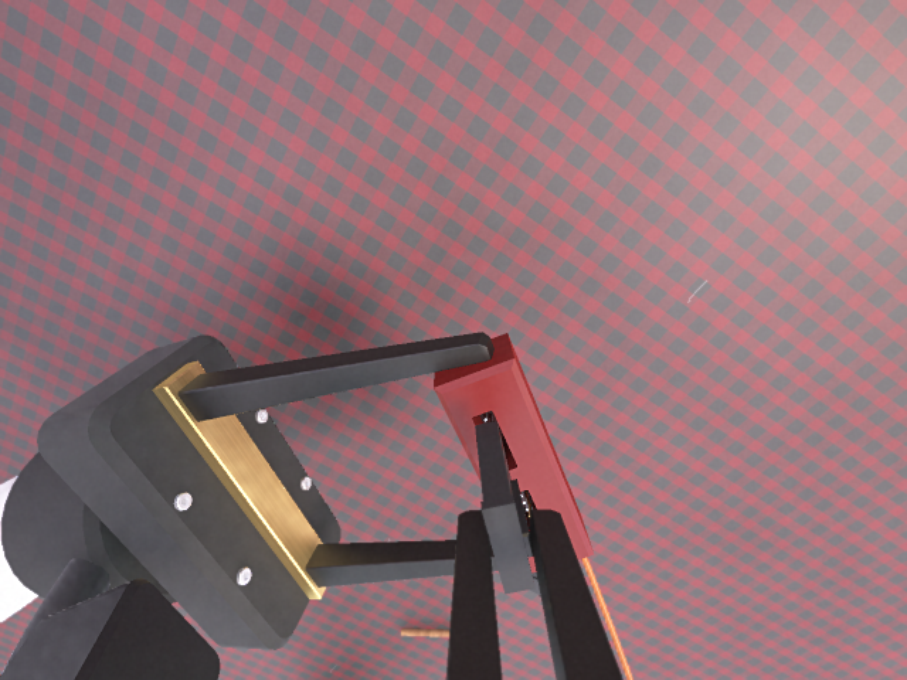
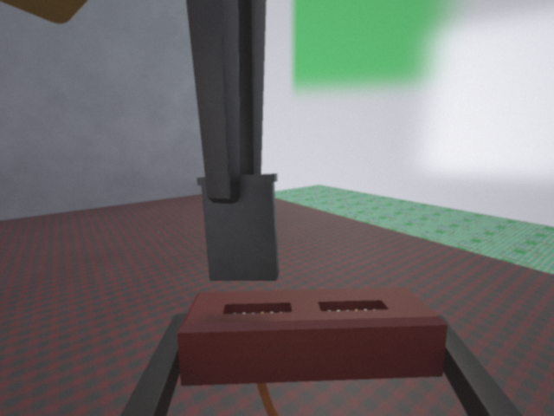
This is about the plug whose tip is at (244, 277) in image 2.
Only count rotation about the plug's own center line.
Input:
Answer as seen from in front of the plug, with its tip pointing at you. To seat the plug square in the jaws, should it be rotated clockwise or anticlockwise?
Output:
anticlockwise
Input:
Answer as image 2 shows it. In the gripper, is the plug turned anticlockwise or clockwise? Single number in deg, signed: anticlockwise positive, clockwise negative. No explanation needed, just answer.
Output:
+13
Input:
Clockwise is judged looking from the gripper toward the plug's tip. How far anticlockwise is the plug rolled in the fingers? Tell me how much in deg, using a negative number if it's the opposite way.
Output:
+13
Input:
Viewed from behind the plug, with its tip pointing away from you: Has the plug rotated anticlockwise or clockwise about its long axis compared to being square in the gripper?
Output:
anticlockwise
